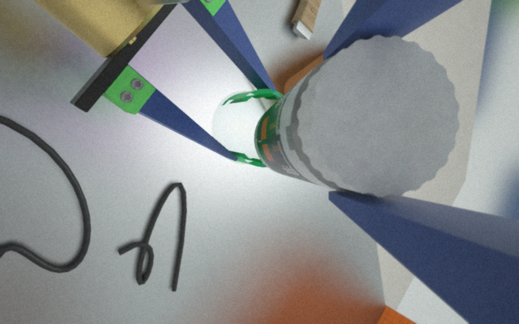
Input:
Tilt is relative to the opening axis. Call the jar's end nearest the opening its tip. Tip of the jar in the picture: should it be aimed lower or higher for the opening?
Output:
higher

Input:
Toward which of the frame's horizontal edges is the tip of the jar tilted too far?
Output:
Toward the bottom edge

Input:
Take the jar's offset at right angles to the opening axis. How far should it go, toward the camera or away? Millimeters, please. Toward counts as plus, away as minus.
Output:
+4.5 mm

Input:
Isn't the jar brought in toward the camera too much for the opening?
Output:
No

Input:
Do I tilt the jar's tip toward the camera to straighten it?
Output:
Yes.

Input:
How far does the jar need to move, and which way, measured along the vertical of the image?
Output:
5.6 mm toward the top

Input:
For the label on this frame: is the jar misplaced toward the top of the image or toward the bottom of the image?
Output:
Bottom

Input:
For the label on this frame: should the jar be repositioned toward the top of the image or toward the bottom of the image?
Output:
Top
